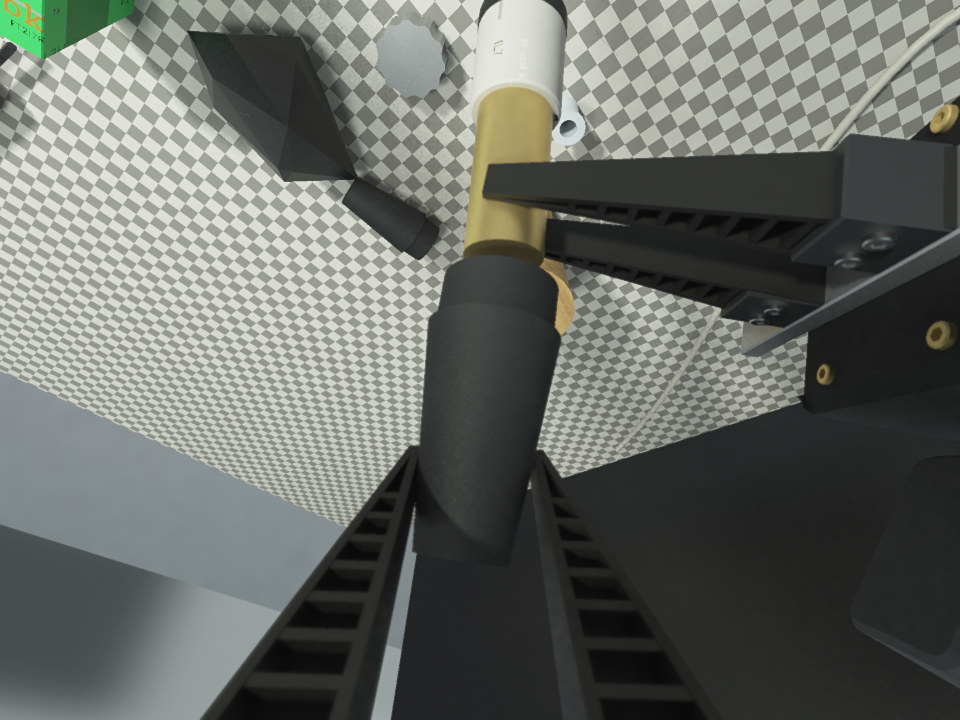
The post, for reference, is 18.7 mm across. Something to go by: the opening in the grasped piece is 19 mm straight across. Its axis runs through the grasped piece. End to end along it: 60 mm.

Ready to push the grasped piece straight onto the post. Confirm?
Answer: Not yet. Swing the grasped piece's rear end 3° right and 7° away from the camera, pivoting on its leading end. Shift the grasped piece 3.1 mm toward the camera. Then push it straight on.

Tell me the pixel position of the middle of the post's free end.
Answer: (503,257)

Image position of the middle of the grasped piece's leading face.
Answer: (501,285)

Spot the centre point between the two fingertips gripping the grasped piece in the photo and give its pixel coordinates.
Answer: (476,461)

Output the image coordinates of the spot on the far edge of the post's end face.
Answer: (502,273)

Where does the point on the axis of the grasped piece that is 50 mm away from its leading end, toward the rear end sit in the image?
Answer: (468,505)

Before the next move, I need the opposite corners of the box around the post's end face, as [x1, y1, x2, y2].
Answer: [463, 239, 543, 273]

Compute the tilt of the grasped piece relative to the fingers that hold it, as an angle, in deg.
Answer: 51°

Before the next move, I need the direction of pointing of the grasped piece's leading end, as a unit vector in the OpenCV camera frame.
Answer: [0.14, -0.93, 0.34]

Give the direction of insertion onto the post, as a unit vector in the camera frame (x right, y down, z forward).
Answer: [0.09, -0.97, 0.22]

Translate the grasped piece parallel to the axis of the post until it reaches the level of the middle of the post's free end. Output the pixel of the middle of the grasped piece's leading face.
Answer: (503,263)

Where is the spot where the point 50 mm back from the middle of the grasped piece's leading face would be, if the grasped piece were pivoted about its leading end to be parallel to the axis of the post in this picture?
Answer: (482,506)
